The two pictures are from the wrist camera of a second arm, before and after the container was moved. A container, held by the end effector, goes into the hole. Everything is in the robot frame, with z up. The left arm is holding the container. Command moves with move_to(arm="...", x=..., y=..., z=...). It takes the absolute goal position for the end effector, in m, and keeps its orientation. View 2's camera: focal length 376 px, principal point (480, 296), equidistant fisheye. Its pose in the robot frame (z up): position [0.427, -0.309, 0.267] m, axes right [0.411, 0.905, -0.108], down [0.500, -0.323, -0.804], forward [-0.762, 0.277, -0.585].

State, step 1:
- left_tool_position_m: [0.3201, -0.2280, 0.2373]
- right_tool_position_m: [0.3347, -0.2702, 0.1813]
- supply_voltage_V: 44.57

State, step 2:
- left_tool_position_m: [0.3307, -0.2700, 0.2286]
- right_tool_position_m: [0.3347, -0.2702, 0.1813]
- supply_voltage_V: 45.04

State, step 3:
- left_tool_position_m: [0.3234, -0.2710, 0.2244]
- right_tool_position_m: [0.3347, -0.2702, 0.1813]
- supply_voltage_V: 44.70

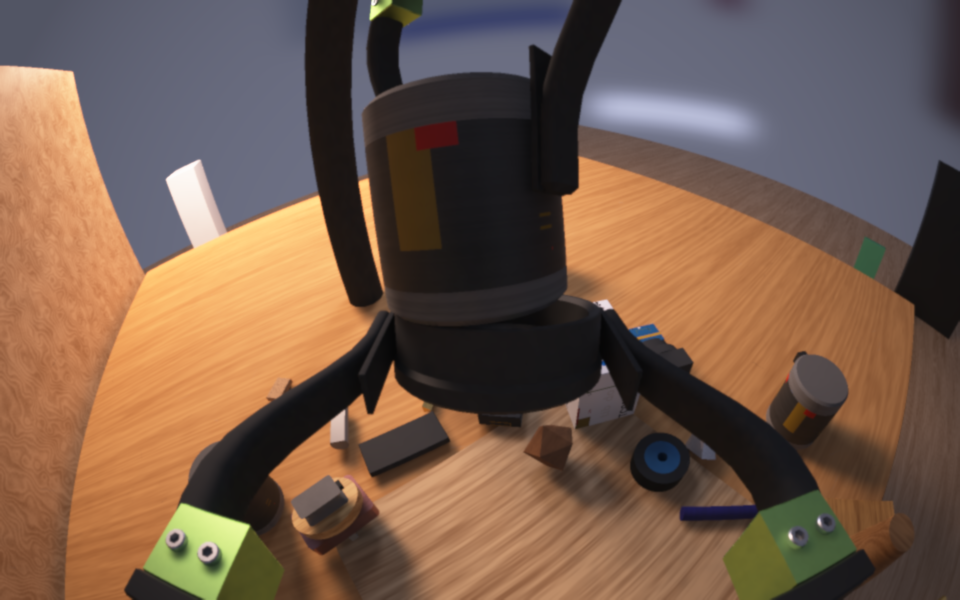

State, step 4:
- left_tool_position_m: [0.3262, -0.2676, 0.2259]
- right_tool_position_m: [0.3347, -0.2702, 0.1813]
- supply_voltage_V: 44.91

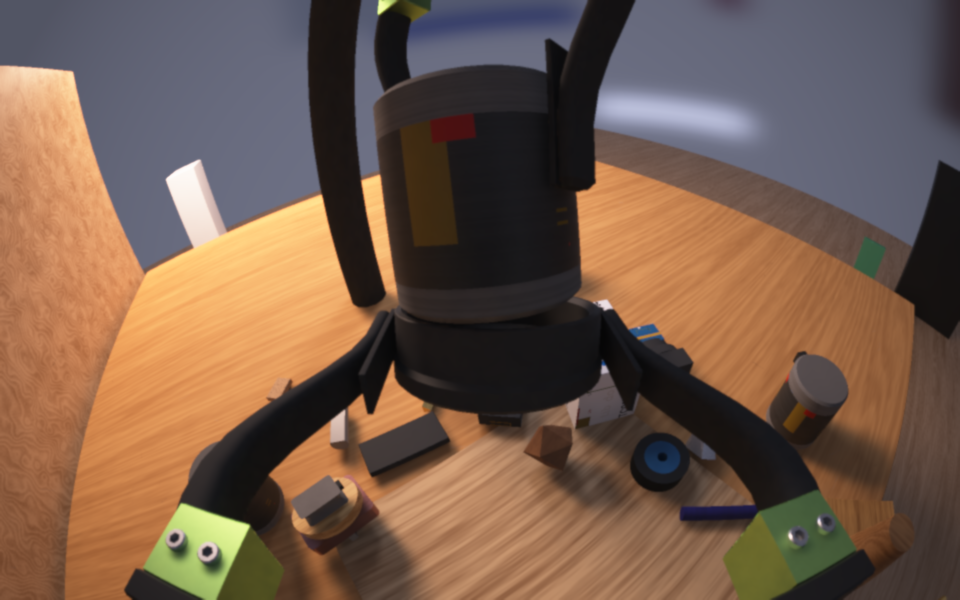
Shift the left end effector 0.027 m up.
move_to(arm="left", x=0.3262, y=-0.2676, z=0.2529)
